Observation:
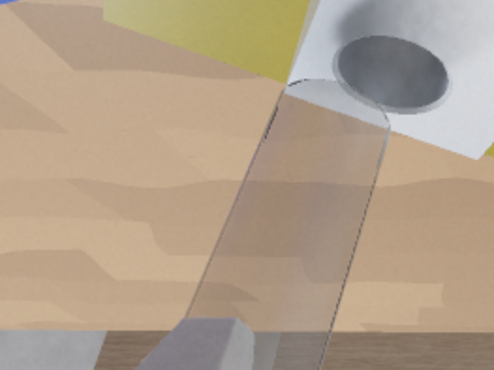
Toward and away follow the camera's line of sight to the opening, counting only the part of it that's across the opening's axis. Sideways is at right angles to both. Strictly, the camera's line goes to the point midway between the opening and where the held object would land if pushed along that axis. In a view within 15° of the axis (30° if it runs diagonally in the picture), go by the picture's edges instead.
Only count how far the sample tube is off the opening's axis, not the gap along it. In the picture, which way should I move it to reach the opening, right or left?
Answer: right
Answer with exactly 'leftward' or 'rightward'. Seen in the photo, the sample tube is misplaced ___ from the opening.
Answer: leftward
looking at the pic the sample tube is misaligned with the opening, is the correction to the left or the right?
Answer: to the right
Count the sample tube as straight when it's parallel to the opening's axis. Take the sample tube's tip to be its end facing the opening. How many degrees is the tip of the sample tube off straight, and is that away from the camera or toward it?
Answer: 3.0°, away from the camera
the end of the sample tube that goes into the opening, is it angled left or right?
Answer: right
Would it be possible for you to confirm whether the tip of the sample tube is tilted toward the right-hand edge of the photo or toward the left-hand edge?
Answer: It is tilted toward the right-hand edge.
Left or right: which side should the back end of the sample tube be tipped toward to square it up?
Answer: Right
